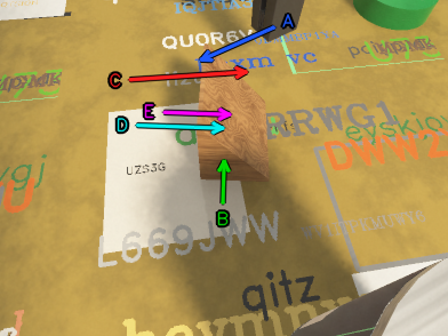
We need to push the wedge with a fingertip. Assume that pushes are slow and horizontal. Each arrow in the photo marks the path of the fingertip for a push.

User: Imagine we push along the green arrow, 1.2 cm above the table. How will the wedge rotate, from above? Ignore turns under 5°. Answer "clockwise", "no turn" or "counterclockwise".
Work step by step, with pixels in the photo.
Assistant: The push goes from (222, 202) to (224, 161).
In the photo, it goes mostly up.
The center of mass is at (226, 122). Projected to the push's height, it's at (226, 127).
The push's line passes through the center of mass.
Pushing up, through the center of mass, slides it with almost no turn.
Answer: no turn
